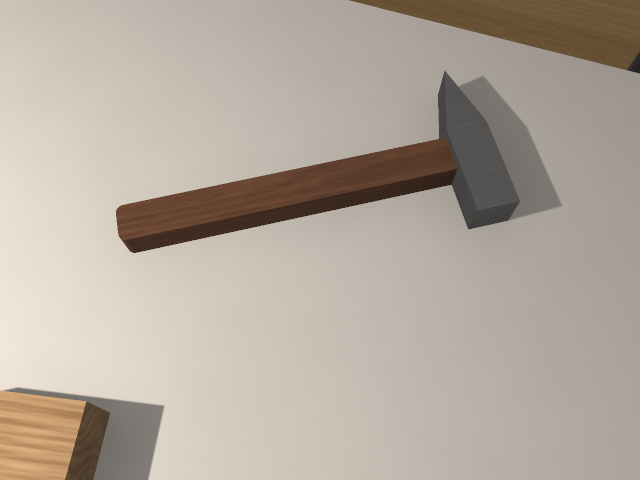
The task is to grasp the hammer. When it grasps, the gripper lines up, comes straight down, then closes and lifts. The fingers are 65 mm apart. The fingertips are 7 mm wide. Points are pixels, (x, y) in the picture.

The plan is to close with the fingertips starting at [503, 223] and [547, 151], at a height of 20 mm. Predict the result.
It slips out as the fingers close.
